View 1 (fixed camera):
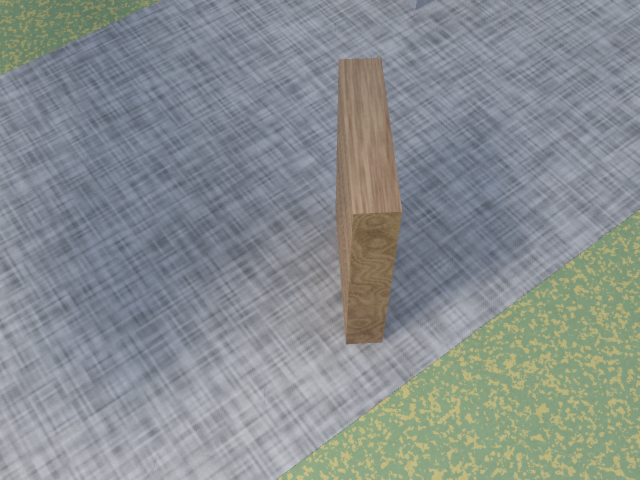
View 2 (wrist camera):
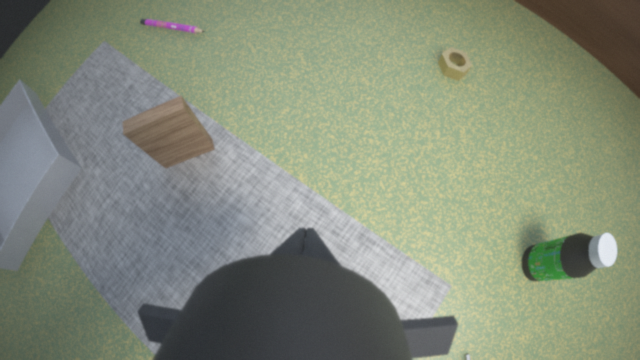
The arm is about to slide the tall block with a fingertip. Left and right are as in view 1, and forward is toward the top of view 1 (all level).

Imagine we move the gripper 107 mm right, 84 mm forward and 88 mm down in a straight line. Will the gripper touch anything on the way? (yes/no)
no
